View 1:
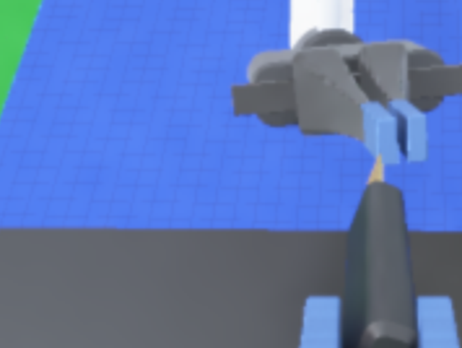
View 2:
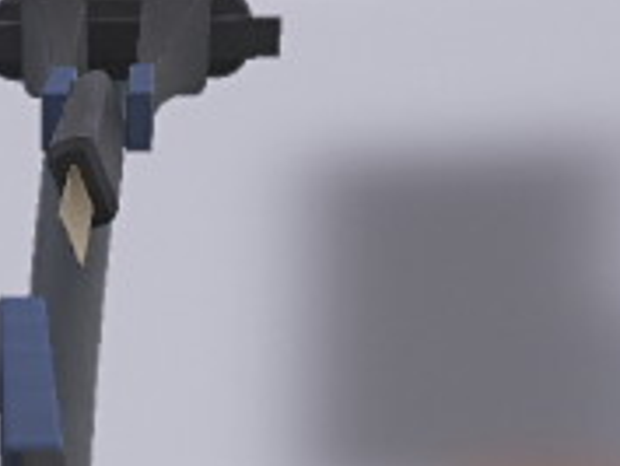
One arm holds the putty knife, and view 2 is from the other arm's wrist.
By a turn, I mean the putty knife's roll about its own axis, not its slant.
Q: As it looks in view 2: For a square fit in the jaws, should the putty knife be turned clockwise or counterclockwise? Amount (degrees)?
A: 21 degrees clockwise

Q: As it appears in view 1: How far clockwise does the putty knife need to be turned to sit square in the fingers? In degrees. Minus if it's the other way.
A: -21

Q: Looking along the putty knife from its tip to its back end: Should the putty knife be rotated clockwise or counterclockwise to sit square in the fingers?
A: clockwise

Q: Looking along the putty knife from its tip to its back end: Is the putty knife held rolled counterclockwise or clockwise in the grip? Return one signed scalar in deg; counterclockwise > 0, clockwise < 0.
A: 21
